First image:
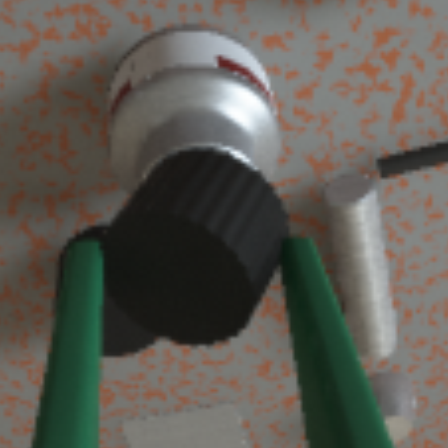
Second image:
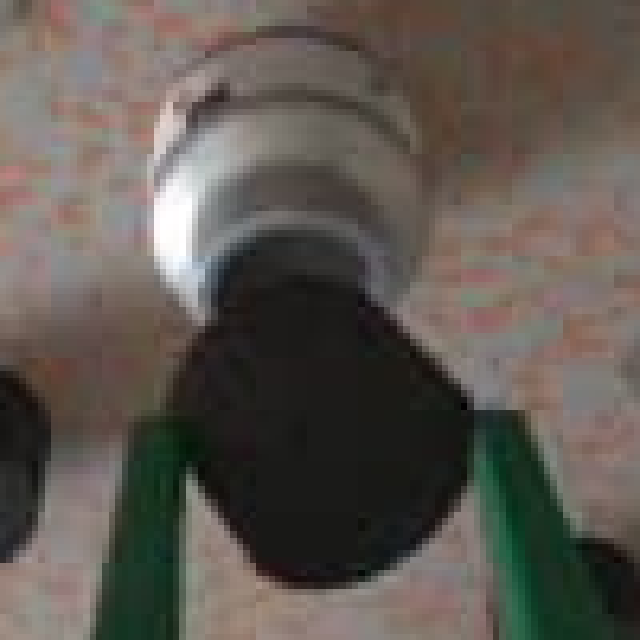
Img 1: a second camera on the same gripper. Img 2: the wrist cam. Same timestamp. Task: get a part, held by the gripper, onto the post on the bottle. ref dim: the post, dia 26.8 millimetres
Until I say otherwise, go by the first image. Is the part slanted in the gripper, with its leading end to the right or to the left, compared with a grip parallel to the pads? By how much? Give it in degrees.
25 degrees right

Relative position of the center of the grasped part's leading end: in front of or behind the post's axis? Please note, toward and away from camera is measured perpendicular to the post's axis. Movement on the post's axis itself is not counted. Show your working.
The first image: leading end at x=214, y=216, post at x=199, y=196
The second image: leading end at x=281, y=384, post at x=295, y=300
Let g be the gap along the axis, d the offset away from the first image's camera, and s the offset to the right in the first image
s ≈ 2.6 mm
In the first image it looks 4.5 mm out along the axis: 0.59 g + 0.81 d - 0.01 s = 4.5
In the second image it looks 10.5 mm out along the axis: 0.55 g - 0.83 d + 0.05 s = 10.5
Solving: g = 13.0 mm, d = -3.9 mm
Final answer: in front

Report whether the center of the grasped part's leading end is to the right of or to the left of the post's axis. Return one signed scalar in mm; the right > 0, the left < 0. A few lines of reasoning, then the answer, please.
Leading end at x=214, y=216, post at x=199, y=196
Gap along the axis ≈ 13.0 mm
Pushed straight on, it lands at x=210, y=180
Its miss has a component of 12.2 px to the right
Scale that way ≈ 4.62 px/mm
Offset = 12.2 / 4.62 = 2.6 mm
Final answer: +2.6

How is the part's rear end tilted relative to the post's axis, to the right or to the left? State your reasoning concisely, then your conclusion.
Leading end at x=214, y=216
20 mm back along its center line: x=177, y=275
If it were straight, that would be at x=222, y=281
The difference has a component of 44.6 px to the left
At about 5.37 px/mm, that's 44.6 / 5.37 = 8.3 mm
Its rear end leans asin(8.3 / 20) = 25° that way, so its leading end points to the right
Final answer: left
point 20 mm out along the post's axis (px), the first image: x=205, y=254
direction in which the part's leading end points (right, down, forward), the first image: [0.41, -0.49, 0.77]
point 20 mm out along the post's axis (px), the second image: x=301, y=391
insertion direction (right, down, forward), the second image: [-0.01, -0.52, 0.85]
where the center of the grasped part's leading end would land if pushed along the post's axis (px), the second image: x=278, y=326
